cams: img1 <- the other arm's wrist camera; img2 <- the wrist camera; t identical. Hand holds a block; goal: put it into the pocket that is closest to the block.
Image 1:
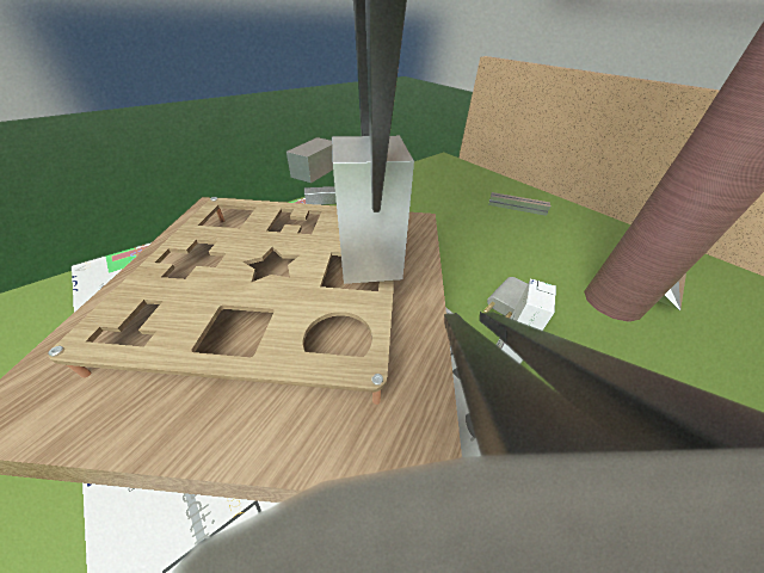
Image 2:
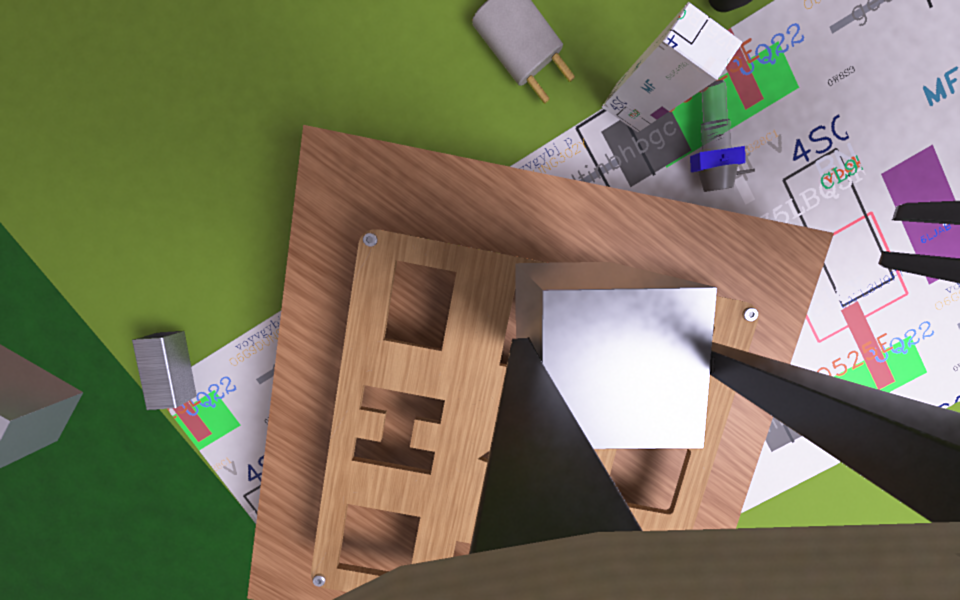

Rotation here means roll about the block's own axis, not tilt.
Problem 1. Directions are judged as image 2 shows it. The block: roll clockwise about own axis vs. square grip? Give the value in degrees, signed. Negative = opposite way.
+1
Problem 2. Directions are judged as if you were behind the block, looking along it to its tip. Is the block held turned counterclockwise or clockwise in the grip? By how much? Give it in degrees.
clockwise, 1 deg
